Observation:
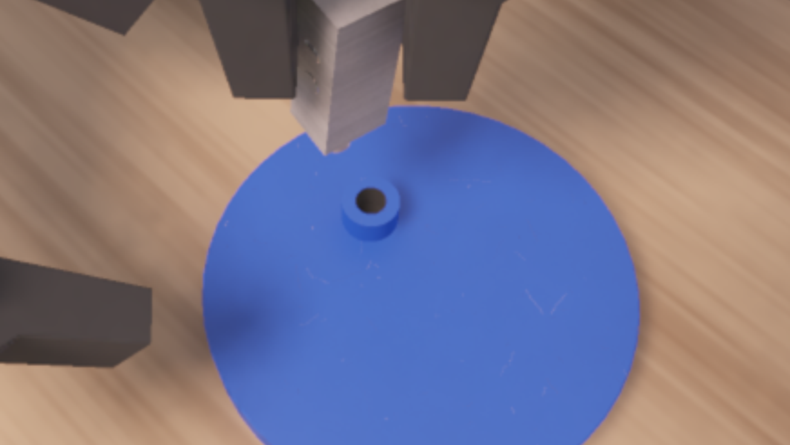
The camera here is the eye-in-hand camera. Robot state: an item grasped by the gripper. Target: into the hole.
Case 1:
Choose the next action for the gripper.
Tilt the item's tail end 4.4° to the left, pivoting on its leading end. Shift the item 6.9 mm to the right. Then push it straight in.
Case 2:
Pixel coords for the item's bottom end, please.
(335, 140)
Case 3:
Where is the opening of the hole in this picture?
(370, 200)
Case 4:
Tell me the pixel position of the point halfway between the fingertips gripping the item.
(350, 63)
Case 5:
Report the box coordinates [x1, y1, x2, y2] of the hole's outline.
[354, 187, 386, 214]
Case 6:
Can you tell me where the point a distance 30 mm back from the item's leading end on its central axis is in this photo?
(349, 21)
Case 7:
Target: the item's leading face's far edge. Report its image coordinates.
(335, 127)
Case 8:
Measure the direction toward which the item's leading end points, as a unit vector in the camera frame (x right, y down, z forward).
[-0.09, 0.44, 0.89]
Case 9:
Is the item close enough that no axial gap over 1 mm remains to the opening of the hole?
No
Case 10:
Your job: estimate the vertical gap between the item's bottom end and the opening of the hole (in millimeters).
21.3 mm
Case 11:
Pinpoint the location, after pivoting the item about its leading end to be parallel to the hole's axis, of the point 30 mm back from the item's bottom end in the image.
(333, 22)
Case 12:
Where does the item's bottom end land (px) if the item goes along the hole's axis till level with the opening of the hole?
(336, 201)
